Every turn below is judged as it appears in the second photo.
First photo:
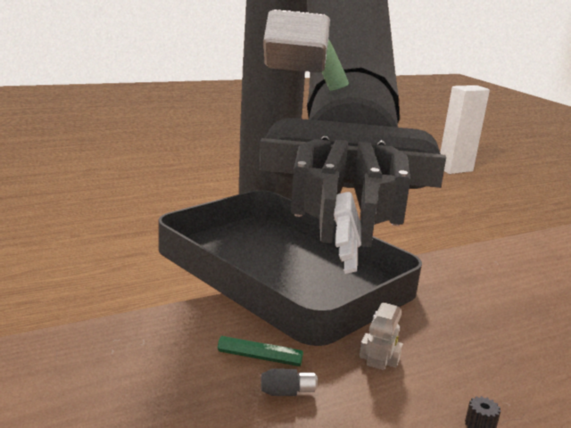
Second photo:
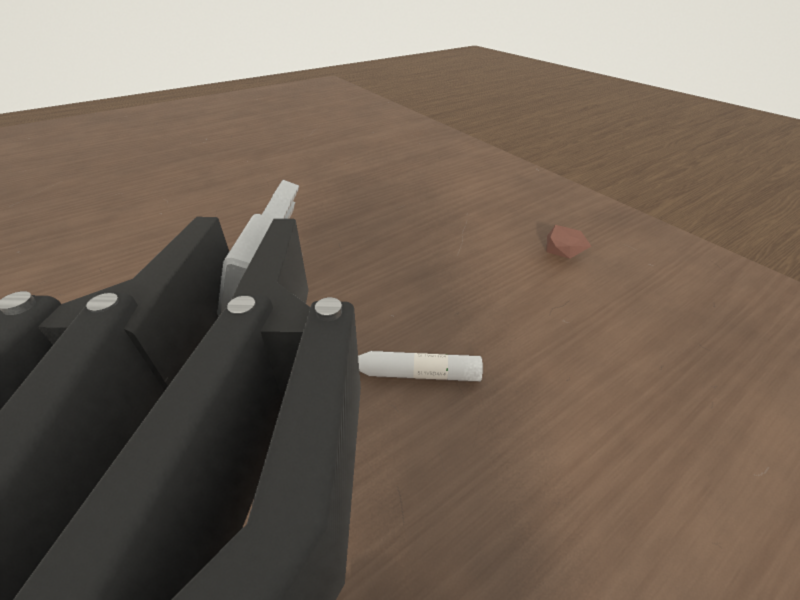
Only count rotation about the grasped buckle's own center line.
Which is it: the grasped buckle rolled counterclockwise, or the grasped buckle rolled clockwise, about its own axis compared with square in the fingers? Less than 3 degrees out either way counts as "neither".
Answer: Clockwise
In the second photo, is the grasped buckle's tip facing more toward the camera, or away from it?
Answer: Away
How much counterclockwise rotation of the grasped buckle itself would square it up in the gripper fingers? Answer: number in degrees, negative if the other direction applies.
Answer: 21
